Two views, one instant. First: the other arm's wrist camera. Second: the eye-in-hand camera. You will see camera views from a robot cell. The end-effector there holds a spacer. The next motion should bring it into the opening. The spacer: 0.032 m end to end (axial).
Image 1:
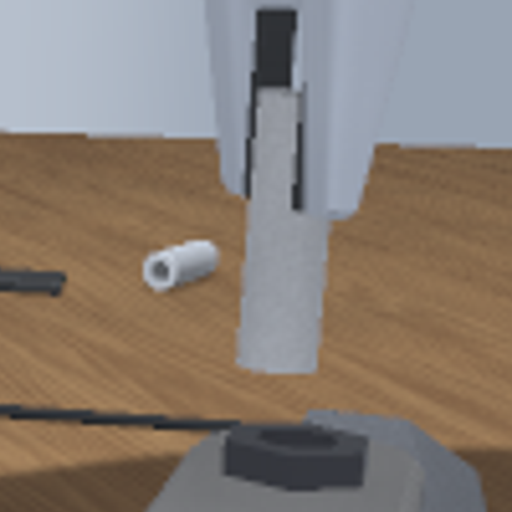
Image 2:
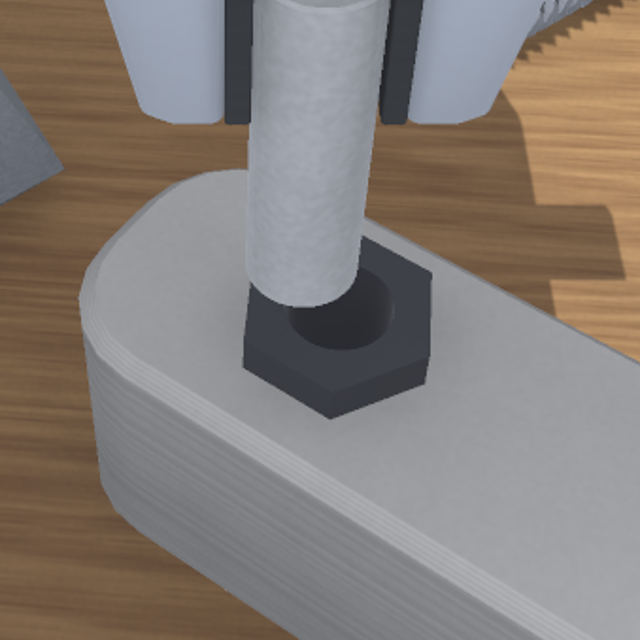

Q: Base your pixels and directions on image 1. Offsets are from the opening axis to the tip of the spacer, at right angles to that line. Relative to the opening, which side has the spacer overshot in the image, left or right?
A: Left

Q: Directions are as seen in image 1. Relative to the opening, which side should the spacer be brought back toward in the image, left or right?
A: Right

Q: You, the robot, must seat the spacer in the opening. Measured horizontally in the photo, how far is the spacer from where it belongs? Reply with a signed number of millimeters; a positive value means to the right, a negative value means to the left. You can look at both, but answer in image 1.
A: -3.2 mm

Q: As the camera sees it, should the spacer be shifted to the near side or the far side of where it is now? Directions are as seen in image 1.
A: the near side

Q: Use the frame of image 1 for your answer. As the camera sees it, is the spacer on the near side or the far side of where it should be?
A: the far side

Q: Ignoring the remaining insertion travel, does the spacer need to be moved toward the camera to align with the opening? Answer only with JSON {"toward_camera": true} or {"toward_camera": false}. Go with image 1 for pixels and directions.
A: {"toward_camera": true}
